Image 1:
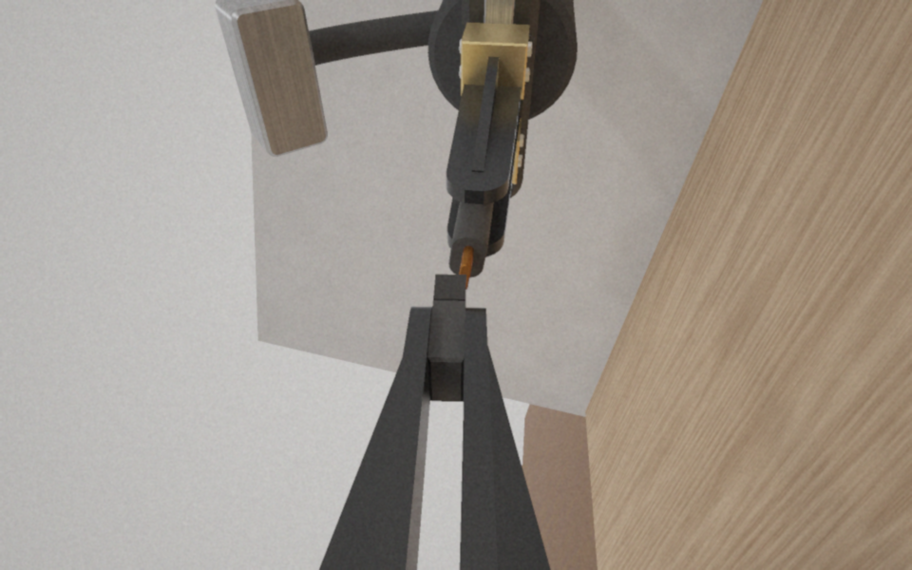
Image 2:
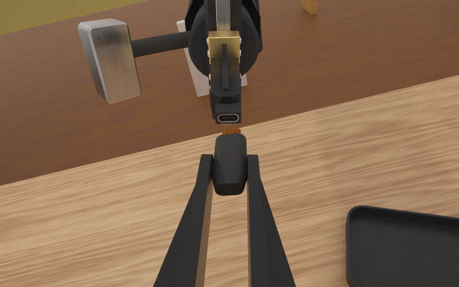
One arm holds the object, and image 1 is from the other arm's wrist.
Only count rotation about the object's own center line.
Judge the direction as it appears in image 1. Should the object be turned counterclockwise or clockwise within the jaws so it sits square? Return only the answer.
Counterclockwise
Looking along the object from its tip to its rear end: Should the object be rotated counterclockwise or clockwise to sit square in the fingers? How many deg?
Counterclockwise, 6.9°
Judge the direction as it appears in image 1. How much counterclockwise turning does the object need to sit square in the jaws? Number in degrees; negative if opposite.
6.9
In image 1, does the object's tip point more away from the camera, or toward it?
Toward
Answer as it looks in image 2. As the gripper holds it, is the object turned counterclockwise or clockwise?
Counterclockwise
